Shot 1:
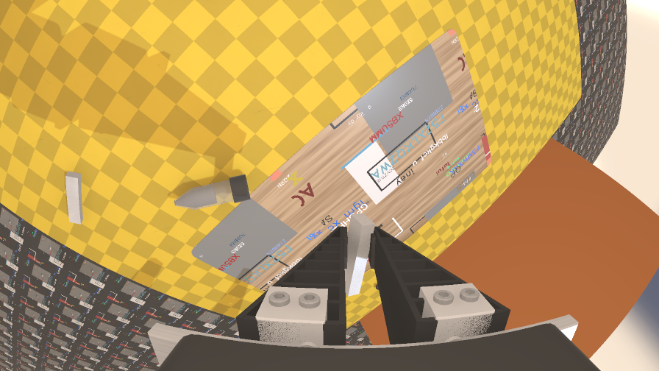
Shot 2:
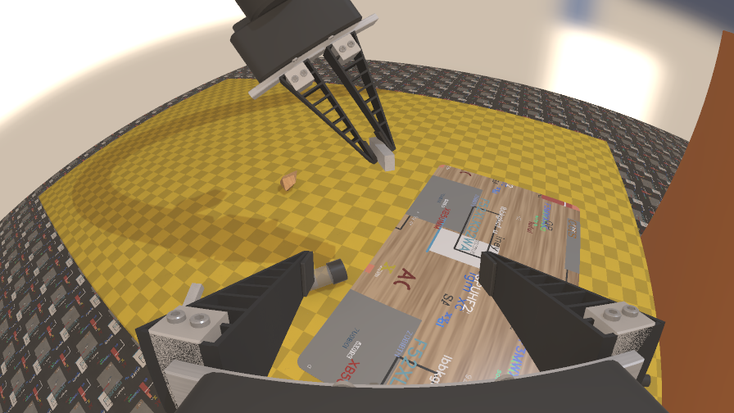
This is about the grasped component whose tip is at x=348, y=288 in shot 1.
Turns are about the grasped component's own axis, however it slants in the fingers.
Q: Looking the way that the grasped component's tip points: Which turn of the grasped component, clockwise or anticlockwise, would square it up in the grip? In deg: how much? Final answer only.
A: Clockwise, 26 degrees
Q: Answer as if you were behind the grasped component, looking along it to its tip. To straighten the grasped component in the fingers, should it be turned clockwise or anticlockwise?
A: Clockwise
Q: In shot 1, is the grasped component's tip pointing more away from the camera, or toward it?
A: Away
